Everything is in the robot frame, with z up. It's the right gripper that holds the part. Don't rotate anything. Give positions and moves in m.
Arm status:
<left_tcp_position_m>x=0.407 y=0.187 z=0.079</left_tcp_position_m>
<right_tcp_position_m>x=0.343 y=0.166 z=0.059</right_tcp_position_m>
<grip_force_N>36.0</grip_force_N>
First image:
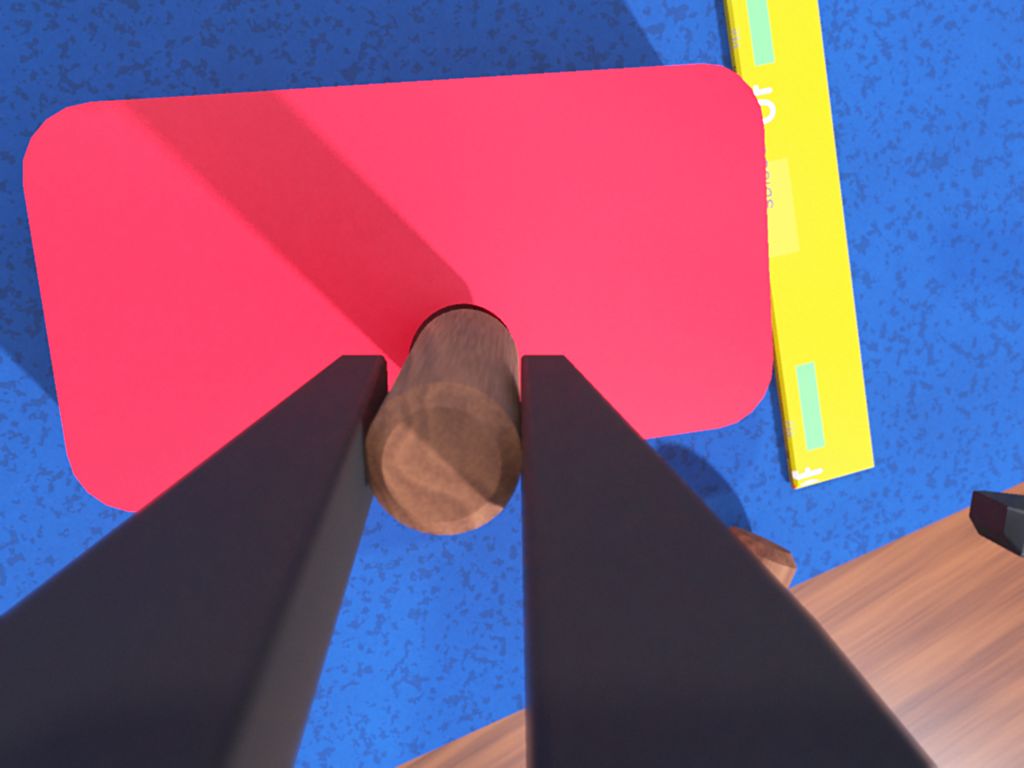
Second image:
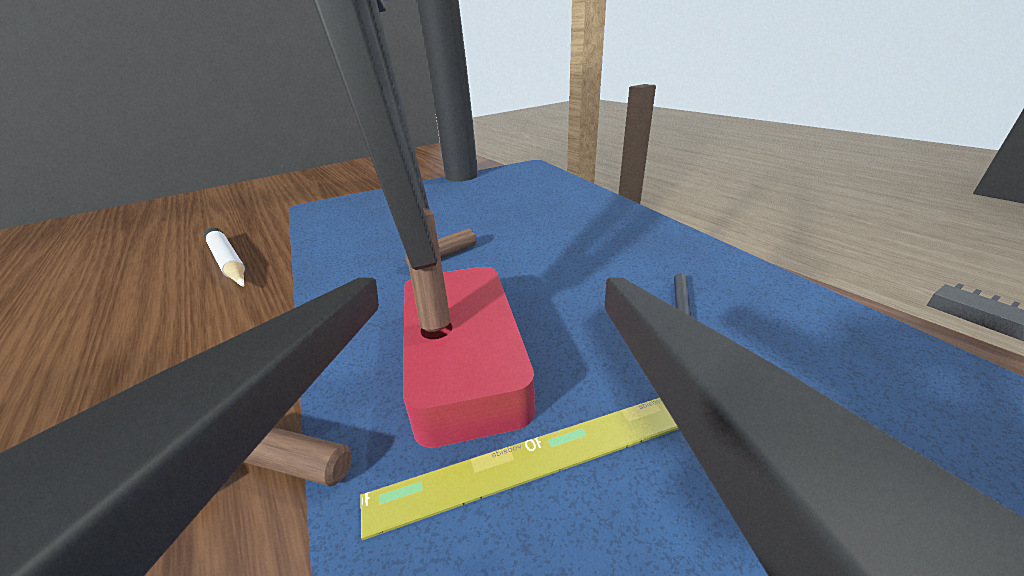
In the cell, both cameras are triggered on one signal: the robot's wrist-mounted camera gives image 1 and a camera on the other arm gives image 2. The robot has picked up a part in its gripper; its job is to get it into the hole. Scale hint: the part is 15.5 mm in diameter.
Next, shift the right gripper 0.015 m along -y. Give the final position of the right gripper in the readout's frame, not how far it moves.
x=0.343 y=0.151 z=0.059
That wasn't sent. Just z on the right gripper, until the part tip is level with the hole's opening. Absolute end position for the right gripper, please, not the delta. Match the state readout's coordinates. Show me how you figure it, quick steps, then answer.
Now at x=0.343 y=0.166 z=0.059
Move by x=0.000 y=0.000 z=-0.002
x: 0.343 + 0.000 = 0.343
y: 0.166 + 0.000 = 0.166
z: 0.059 - 0.002 = 0.057
=> x=0.343 y=0.166 z=0.057
